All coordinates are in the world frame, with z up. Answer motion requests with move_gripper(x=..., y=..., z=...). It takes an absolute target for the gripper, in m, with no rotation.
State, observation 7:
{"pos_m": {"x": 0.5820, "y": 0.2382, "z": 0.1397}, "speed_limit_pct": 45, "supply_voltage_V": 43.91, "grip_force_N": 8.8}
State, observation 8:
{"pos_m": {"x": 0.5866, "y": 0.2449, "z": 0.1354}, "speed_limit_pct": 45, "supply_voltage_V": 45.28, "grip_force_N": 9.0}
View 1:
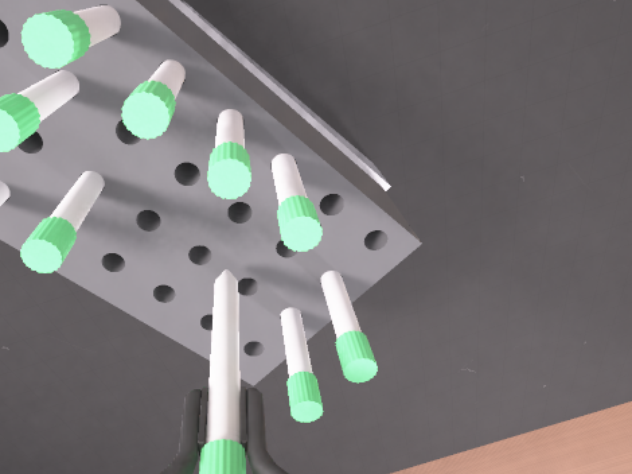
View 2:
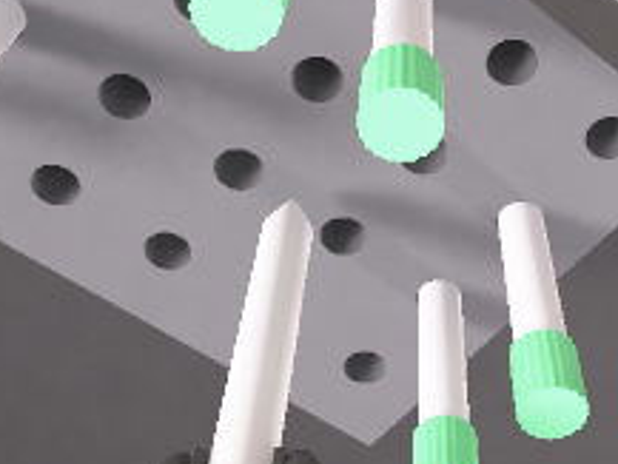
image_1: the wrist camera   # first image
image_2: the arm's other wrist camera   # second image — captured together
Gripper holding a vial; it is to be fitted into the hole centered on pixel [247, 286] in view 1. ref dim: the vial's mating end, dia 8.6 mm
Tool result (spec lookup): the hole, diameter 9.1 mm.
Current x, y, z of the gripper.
{"x": 0.5866, "y": 0.2449, "z": 0.1354}

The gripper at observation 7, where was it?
{"x": 0.5820, "y": 0.2382, "z": 0.1397}

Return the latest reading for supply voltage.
45.28 V
